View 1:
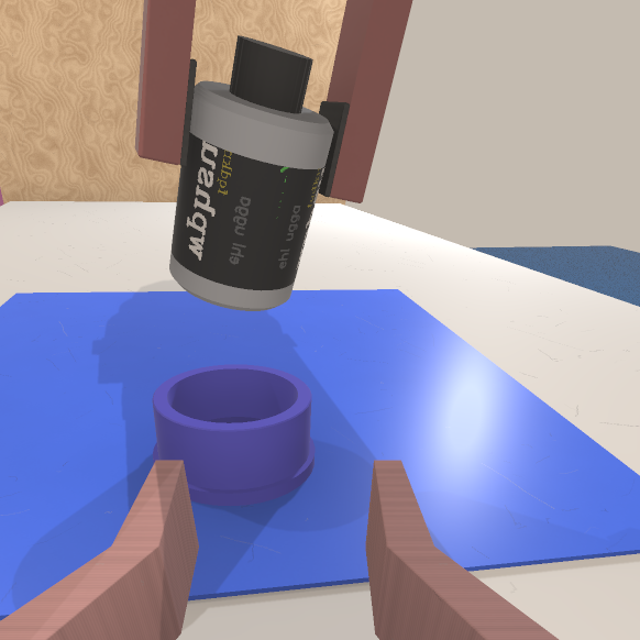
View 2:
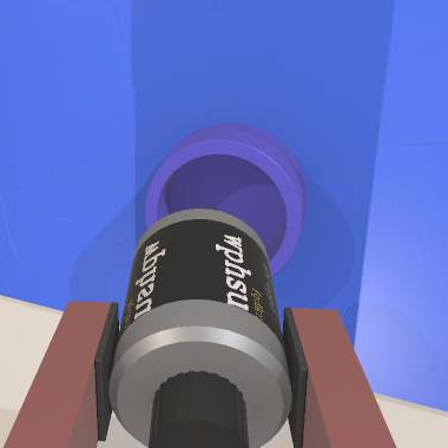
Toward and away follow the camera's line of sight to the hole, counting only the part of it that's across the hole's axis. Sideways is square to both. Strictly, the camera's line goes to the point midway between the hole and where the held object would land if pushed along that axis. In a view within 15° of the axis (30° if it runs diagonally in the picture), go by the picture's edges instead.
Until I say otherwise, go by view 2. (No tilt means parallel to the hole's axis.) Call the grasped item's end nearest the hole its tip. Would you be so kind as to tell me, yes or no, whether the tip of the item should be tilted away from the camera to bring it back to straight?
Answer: Yes
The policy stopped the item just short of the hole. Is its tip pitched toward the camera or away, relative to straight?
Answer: Its tip is pitched toward the camera.
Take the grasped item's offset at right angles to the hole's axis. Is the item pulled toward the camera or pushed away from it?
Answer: pushed
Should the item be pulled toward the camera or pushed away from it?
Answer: pulled
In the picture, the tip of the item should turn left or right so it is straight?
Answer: right
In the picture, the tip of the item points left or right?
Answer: left
